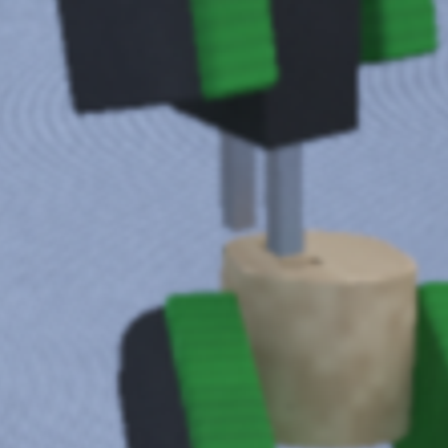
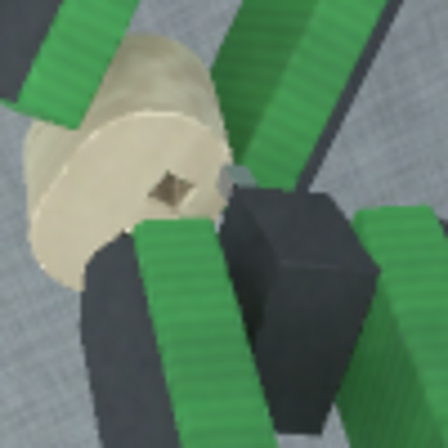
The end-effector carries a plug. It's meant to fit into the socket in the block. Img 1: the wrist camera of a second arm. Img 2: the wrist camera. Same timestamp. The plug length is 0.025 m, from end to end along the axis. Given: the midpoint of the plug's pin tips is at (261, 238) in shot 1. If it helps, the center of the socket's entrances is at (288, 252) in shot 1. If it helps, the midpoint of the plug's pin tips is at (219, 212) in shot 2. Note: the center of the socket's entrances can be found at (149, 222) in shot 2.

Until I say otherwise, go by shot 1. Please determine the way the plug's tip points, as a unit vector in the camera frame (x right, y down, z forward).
[0.11, 0.91, 0.41]
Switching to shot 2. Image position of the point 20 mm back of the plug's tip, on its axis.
(284, 322)
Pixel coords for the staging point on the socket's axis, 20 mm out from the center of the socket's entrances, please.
(171, 349)
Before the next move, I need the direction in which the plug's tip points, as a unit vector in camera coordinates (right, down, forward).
[-0.08, -0.53, 0.84]
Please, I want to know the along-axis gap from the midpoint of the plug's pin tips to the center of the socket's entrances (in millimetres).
2.6 mm
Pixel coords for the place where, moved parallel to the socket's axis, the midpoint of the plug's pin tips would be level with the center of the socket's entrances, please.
(215, 196)
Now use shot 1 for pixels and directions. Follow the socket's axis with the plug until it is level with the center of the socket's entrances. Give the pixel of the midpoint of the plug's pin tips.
(260, 266)
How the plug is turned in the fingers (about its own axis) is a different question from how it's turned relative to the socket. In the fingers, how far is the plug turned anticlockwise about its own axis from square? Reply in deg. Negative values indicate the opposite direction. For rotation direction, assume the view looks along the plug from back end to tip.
-11.6
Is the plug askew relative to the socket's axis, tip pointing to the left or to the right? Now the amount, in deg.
Right, 1.6°
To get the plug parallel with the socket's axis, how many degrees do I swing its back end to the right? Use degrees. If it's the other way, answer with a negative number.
1.6
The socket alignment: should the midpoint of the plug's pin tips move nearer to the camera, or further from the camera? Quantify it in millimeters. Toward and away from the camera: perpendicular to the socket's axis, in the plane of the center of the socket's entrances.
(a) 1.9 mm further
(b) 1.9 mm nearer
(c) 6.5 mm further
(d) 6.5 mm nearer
c
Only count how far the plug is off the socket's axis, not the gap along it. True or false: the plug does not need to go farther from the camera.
False
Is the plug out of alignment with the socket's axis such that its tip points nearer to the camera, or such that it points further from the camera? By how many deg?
Further, 9.4°
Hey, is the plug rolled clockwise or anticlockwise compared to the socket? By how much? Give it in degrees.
Anticlockwise, 18.5°
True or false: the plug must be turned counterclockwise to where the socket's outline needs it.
False
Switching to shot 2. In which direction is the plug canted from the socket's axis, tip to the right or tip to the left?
Left
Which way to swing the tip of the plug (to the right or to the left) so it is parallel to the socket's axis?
Right
